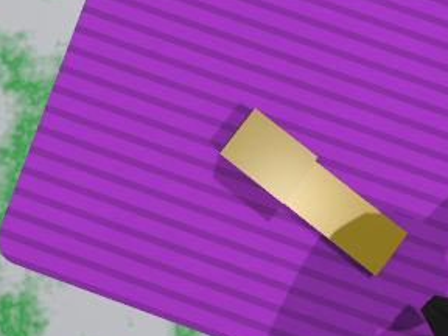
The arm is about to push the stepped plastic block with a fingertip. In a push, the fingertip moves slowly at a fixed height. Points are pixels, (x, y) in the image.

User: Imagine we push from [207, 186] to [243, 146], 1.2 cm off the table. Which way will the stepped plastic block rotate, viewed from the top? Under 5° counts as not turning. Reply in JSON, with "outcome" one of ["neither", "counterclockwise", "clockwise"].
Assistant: {"outcome": "clockwise"}
